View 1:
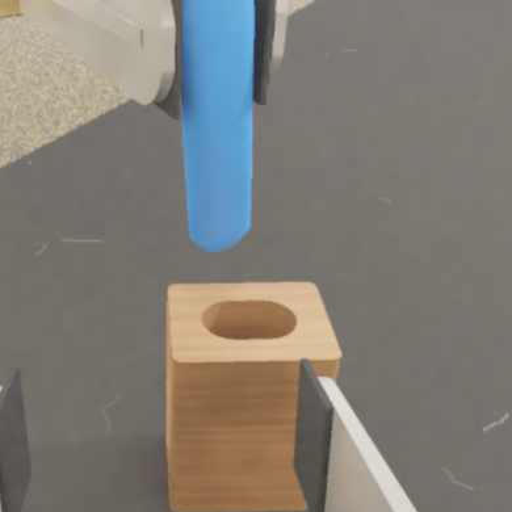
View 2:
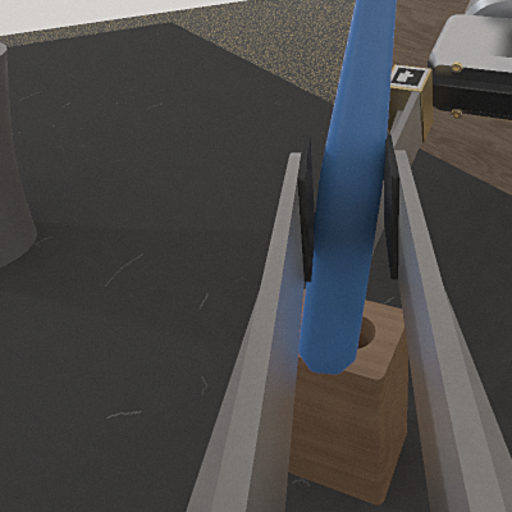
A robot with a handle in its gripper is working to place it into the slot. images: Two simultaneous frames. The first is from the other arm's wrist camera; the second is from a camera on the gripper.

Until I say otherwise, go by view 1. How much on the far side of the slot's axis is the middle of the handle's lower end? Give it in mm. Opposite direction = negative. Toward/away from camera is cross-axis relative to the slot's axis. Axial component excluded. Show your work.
View 1: leading end at (220, 242), slot at (249, 319)
View 2: leading end at (325, 367), slot at (340, 328)
Let g be the gap along the axis, d the offset away from view 1's camera, and s the offset to the right in view 1
s ≈ -7.6 mm
In view 1 it looks 16.5 mm out along the axis: 0.8 g + 0.59 d + 0.02 s = 16.5
In view 2 it looks -8.6 mm out along the axis: 0.74 g - 0.57 d + 0.37 s = -8.6
Solving: g = 6.8 mm, d = 19.0 mm
Answer: +19.0

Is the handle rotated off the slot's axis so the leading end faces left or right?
Right

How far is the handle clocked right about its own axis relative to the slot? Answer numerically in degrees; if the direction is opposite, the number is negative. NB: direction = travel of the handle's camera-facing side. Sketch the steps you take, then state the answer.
Across its leading end, its midline runs from (203, 248) to (236, 236)
Matched to the slot, that would run from (201, 244) to (238, 240)
So it's rolled about 22° right
Answer: +22

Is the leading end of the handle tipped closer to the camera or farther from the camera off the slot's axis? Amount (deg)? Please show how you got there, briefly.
If it were straight, the handle would be seen about 60° from end-on
It's seen about 49° from end-on
Its rear end leans 60 - 49 = 11° closer to the camera, so its leading end points farther from the camera
Answer: Farther, 11°
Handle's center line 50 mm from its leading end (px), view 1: (214, 15)
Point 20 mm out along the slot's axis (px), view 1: (258, 234)
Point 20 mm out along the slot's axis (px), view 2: (338, 269)
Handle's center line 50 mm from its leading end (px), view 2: (352, 174)
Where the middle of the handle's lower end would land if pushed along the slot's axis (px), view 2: (326, 387)
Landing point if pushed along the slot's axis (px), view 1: (218, 267)
